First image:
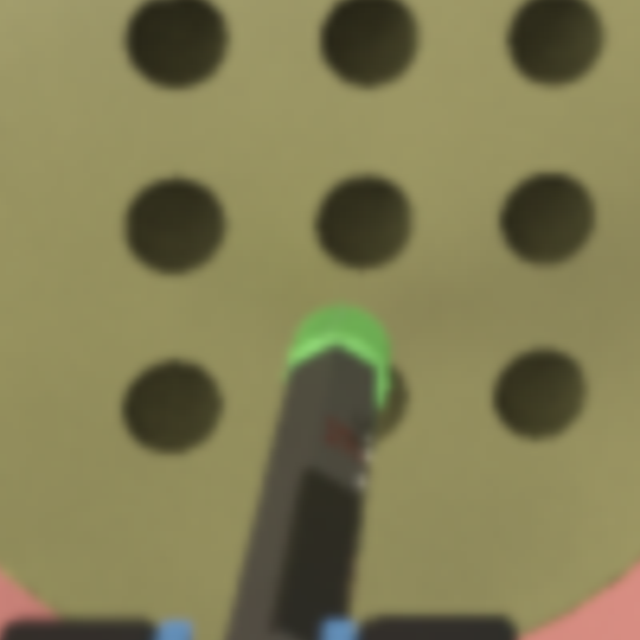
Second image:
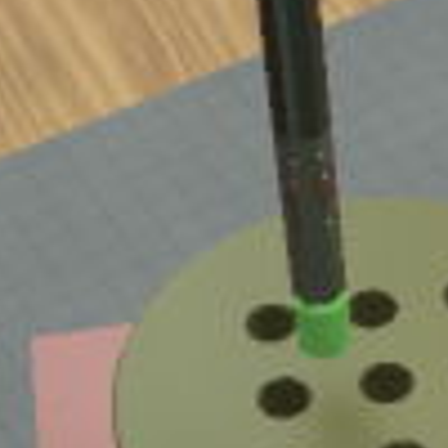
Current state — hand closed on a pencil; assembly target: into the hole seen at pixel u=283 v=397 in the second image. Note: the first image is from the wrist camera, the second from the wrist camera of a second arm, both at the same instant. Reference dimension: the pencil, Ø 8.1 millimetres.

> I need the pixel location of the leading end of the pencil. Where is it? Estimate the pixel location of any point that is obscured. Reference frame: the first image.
x=342, y=347
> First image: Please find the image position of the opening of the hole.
x=359, y=400
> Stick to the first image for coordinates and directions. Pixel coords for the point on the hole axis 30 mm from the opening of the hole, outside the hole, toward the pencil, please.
x=413, y=542
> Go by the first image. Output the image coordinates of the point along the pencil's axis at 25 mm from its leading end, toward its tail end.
x=321, y=460
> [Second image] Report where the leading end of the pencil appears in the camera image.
x=325, y=347
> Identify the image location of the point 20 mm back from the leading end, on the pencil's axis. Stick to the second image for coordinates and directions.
x=313, y=231
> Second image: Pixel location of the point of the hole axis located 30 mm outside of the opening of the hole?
x=265, y=250
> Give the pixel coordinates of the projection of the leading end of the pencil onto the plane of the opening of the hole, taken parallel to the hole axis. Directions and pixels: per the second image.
x=328, y=378
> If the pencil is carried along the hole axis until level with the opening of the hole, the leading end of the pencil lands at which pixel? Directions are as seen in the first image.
x=331, y=321
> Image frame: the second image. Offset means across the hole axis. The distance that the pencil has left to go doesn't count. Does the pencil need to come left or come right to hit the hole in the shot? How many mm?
Left, 7 mm
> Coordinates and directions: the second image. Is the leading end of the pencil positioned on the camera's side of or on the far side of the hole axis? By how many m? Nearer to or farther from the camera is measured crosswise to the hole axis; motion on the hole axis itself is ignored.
0.003 m to the far side
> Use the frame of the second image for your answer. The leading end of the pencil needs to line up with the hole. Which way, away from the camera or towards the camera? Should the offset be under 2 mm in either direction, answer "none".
Towards
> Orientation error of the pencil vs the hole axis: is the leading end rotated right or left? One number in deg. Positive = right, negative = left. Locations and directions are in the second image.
0.5
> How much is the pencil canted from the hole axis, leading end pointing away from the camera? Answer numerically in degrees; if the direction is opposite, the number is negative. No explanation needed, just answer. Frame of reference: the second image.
-10.8
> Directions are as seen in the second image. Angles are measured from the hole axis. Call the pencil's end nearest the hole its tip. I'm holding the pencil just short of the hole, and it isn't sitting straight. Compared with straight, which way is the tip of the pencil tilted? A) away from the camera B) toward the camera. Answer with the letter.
B
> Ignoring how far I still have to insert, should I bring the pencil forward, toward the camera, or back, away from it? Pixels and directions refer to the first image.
I should bring it back.
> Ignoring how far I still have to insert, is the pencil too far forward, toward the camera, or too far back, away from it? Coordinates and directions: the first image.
It's too far forward.
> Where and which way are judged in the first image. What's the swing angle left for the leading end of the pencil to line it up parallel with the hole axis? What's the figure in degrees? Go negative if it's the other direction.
10.0
